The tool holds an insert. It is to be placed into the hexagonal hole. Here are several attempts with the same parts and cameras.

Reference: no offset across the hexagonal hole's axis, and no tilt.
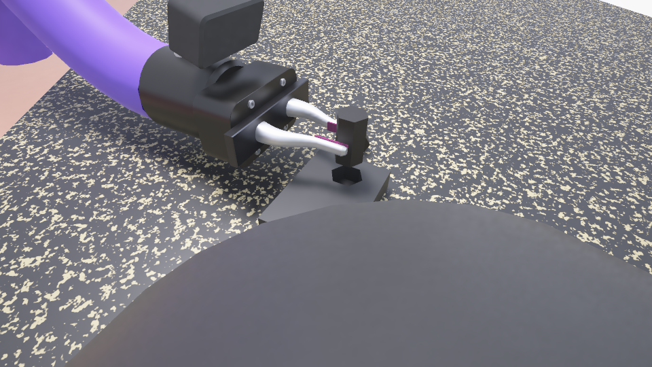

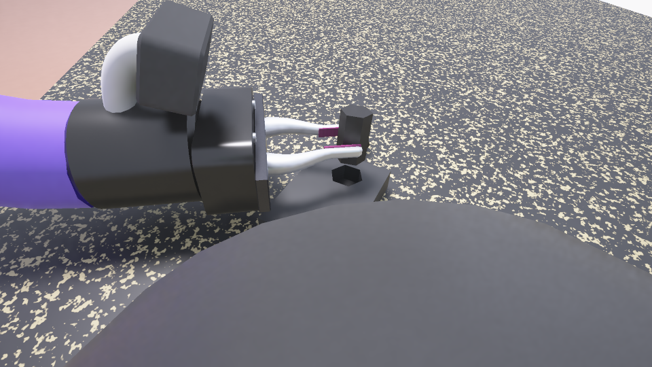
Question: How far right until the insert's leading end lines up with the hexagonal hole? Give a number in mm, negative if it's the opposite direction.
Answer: -1.1

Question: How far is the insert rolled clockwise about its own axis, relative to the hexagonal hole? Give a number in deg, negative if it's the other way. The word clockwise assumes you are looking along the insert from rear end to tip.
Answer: -15.2

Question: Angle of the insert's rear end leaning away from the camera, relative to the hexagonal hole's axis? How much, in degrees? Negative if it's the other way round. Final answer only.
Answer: +5.9

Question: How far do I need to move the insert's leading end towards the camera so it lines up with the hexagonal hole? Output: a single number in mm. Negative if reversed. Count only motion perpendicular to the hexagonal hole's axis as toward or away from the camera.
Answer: +1.5
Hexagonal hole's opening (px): (346, 175)
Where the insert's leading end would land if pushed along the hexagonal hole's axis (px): (348, 173)
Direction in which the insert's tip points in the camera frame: [-0.08, 0.81, 0.59]

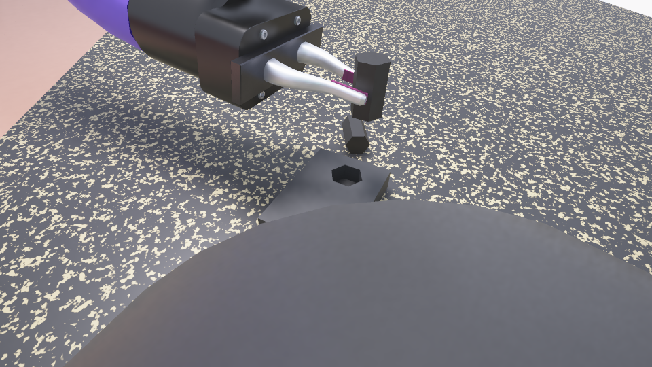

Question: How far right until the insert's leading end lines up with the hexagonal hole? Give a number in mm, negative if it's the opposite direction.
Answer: -7.4

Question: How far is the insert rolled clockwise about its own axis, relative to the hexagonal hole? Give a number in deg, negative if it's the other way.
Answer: 0.0

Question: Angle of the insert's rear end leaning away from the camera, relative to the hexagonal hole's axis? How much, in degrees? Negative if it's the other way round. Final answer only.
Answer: 0.0

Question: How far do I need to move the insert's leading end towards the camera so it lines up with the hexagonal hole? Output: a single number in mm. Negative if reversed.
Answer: +3.3
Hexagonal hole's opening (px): (346, 175)
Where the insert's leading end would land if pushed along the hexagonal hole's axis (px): (358, 173)
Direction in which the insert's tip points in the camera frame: [-0.03, 0.75, 0.66]

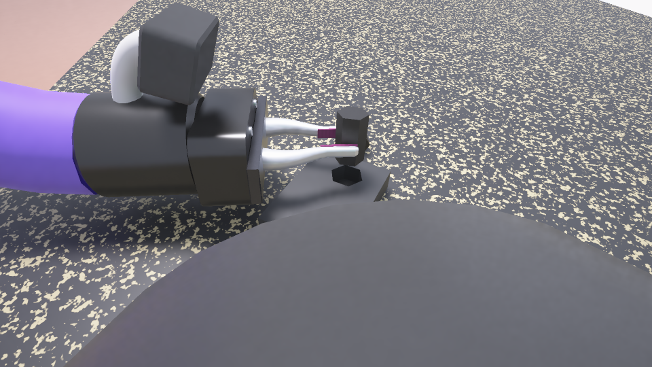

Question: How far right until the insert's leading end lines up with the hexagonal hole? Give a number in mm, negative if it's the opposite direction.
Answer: -0.4

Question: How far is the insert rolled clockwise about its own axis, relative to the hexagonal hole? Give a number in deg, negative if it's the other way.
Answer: -16.8

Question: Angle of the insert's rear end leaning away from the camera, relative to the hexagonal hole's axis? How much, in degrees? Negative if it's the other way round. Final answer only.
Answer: +3.9

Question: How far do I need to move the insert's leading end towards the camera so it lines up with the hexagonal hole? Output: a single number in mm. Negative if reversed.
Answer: +2.9
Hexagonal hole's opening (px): (346, 175)
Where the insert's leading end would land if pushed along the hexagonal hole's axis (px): (347, 172)
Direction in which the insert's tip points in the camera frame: [-0.03, 0.79, 0.61]

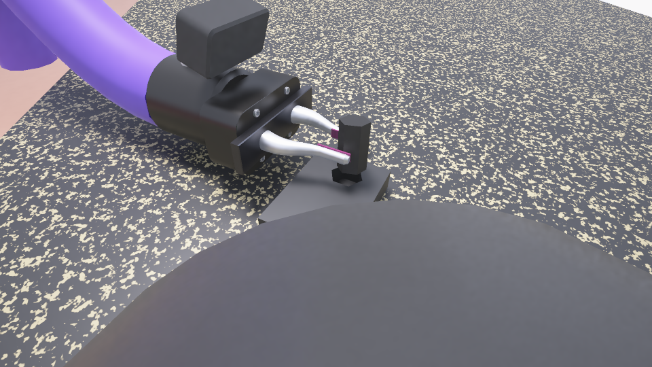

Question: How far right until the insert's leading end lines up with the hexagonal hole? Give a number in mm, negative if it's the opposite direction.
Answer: -2.6

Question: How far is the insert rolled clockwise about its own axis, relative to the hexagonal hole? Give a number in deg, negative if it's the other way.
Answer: -14.6

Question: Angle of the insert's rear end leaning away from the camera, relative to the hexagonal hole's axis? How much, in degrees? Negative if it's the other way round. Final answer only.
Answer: +9.3

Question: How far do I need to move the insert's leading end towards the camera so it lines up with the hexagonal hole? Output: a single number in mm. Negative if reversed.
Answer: -1.1
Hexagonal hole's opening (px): (346, 175)
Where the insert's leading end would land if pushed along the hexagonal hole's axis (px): (350, 176)
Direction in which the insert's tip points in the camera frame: [-0.02, 0.85, 0.53]

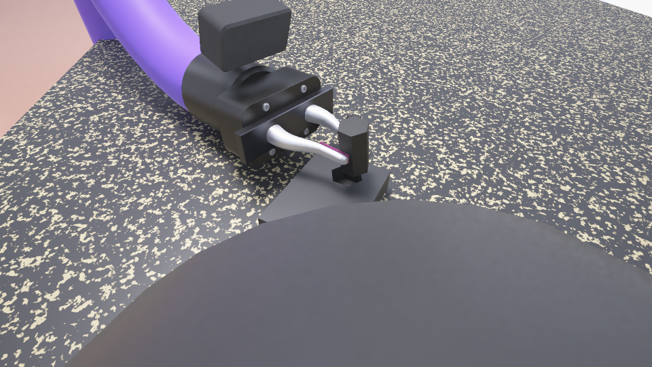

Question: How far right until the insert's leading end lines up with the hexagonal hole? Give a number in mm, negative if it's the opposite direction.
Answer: -4.8

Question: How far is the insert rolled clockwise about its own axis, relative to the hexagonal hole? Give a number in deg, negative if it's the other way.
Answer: +13.6

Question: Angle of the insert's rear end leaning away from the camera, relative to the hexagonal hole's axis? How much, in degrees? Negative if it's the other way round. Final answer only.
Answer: -5.8

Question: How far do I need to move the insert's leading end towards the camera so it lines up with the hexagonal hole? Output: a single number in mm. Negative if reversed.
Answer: -1.4
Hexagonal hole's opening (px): (346, 175)
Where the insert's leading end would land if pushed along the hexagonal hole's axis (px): (353, 177)
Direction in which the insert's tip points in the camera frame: [0.10, 0.68, 0.72]

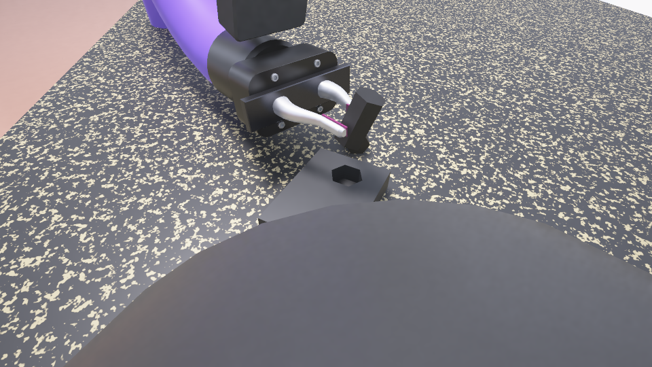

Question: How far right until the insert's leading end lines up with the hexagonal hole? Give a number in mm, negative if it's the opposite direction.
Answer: +1.0

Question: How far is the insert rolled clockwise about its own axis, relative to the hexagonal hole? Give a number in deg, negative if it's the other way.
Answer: +23.7

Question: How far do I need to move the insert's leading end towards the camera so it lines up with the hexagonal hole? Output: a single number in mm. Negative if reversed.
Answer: +2.0
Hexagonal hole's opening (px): (346, 175)
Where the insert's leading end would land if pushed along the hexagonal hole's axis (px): (345, 173)
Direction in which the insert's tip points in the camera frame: [-0.35, 0.69, 0.64]

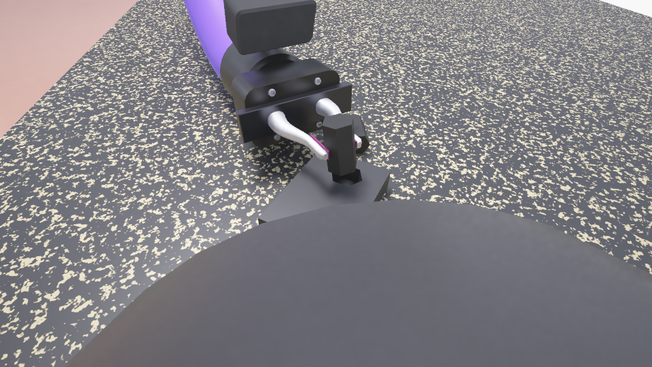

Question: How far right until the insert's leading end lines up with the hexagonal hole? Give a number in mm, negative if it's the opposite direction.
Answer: +3.0

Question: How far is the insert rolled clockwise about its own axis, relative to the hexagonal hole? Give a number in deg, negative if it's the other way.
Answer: +12.2

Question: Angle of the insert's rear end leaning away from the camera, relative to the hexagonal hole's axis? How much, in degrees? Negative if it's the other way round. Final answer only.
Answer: +3.1

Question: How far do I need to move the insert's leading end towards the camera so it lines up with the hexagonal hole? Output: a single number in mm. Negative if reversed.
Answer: -6.6
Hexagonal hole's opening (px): (346, 175)
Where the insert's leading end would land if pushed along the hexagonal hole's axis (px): (341, 181)
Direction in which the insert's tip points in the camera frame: [0.12, 0.79, 0.61]
